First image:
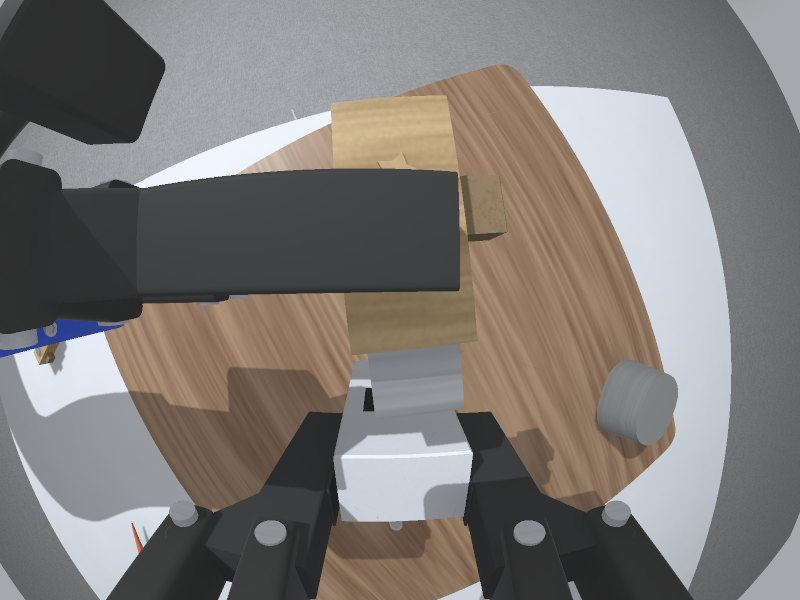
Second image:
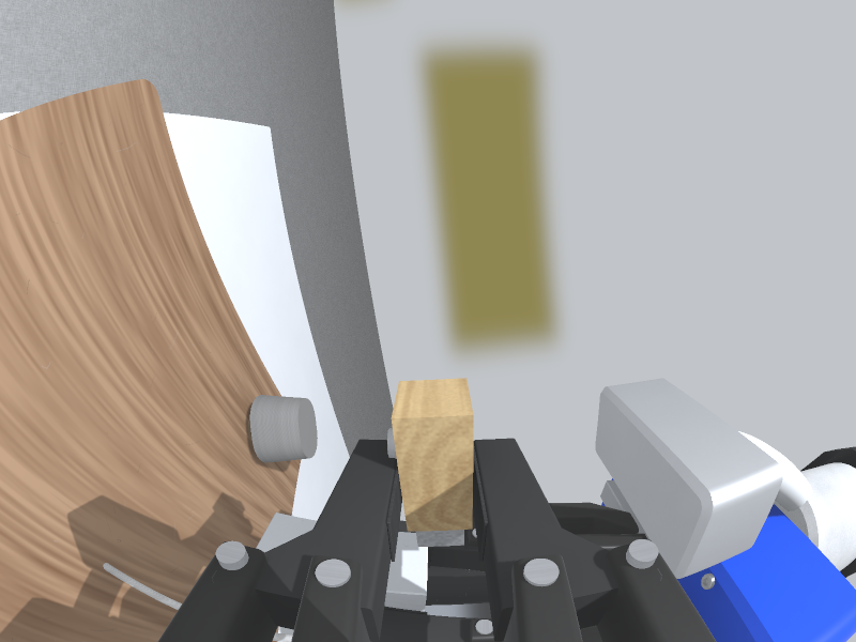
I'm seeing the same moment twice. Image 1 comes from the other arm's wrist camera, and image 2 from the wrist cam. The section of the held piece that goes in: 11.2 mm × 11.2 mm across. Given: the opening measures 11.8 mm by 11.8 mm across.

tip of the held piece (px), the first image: (416, 400)
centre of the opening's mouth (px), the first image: (391, 398)
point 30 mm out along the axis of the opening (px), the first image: (390, 260)
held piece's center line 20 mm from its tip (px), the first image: (402, 257)
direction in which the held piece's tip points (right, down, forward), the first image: [0.10, 0.99, 0.04]
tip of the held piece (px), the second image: (441, 530)
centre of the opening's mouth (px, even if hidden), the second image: (346, 557)
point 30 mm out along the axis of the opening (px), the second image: (339, 472)
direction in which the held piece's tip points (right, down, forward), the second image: [0.06, 0.95, 0.29]
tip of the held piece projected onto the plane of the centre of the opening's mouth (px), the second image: (437, 557)
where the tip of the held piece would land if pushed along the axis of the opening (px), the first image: (415, 464)
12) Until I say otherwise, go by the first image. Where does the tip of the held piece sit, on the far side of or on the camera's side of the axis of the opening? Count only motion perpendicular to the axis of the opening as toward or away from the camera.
camera's side
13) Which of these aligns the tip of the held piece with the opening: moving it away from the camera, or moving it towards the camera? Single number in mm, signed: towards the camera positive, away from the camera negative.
-24.0
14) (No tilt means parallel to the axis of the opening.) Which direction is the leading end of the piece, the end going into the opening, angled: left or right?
right
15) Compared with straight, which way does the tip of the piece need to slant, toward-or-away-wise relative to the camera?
Away from the camera
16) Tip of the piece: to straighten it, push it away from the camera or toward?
Away
